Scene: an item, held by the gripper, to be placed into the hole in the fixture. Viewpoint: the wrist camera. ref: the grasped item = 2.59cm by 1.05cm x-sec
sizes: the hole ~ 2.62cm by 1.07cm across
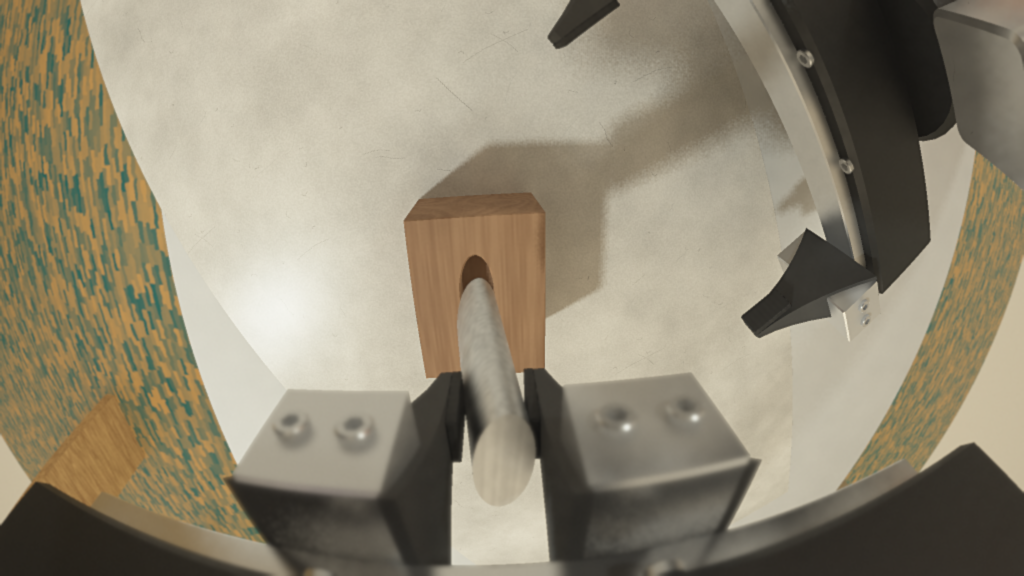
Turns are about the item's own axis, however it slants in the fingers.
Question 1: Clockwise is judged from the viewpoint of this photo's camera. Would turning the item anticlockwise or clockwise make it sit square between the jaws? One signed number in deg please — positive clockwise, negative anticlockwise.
-6
